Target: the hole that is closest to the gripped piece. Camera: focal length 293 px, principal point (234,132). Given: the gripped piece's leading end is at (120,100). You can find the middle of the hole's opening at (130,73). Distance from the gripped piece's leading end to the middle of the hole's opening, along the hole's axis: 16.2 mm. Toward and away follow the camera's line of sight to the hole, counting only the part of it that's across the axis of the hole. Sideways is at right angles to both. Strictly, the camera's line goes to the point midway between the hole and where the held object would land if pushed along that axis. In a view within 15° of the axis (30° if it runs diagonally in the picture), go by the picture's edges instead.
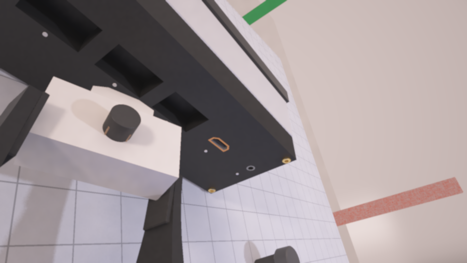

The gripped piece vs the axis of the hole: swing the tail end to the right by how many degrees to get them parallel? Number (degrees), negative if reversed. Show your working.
Tip at (120,100)
30 mm back along its center line: (107,148)
If it were straight, that would be at (104,150)
The difference has a component of 2.6 px to the right
At about 2.6 px/mm, that's 2.6 / 2.6 = 1.0 mm
Its tail end leans asin(1.0 / 30) = 2° that way, so its tip points to the left
=> -2
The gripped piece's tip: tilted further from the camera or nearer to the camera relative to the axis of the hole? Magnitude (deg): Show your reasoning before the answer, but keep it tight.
If it were straight, the gripped piece would be seen about 47° from end-on
It's seen about 43° from end-on
Its tail end leans 47 - 43 = 4° nearer to the camera, so its tip points further from the camera
=> Further, 4°
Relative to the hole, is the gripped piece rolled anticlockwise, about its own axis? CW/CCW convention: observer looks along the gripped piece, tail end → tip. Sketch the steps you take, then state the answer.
Across its tip, its midline runs from (105,94) to (135,106)
Matched to the hole, that would run from (107,91) to (132,109)
So it's rolled about 18° anticlockwise
=> Yes
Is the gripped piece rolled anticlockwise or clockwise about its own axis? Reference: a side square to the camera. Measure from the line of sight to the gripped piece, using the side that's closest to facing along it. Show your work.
Across its tip, its midline runs from (105,94) to (135,106)
Square to the camera, that would run from (104,96) to (136,104)
So it's rolled about 10° clockwise
=> Clockwise
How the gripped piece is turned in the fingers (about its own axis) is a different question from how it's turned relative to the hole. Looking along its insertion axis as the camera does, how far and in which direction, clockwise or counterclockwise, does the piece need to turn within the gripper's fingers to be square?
It needs to turn 18° clockwise in the fingers.
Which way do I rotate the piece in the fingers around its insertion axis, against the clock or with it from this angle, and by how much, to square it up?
With the clock, 18°
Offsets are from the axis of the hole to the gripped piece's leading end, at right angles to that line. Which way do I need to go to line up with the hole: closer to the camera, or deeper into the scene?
Closer to the camera.
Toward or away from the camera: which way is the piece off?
Away from the camera
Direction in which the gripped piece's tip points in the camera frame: [-0.08, -0.73, 0.67]
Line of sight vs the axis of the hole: 42°
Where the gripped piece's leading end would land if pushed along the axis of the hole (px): (127,79)
